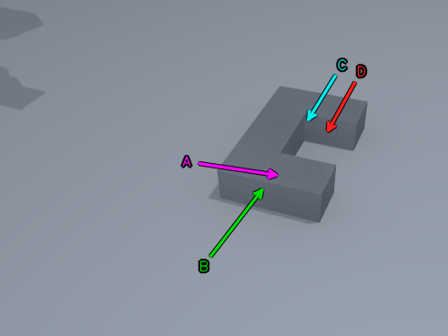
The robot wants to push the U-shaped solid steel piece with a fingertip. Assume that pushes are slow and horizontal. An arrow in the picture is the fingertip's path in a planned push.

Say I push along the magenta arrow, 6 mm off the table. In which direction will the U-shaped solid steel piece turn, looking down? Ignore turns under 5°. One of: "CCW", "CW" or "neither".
CCW
